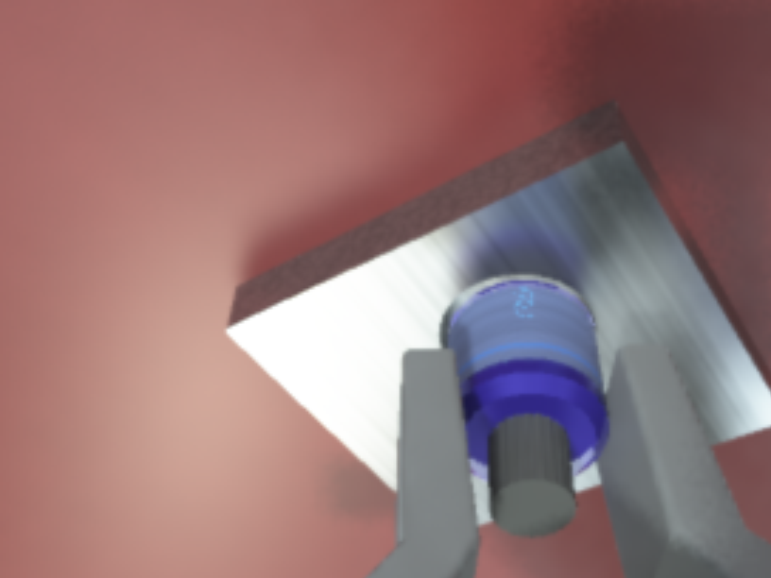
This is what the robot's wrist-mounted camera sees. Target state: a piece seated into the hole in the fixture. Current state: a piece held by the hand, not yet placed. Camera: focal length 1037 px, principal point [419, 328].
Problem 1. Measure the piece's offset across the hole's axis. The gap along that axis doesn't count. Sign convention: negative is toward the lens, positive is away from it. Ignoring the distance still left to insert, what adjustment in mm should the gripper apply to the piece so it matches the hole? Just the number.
4.6
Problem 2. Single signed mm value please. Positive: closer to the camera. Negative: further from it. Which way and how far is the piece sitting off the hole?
4.6
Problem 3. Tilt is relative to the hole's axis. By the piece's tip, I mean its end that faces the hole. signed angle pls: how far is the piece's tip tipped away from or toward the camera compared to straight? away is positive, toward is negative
+5.4°
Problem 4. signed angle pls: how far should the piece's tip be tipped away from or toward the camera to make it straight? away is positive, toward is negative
-5.4°
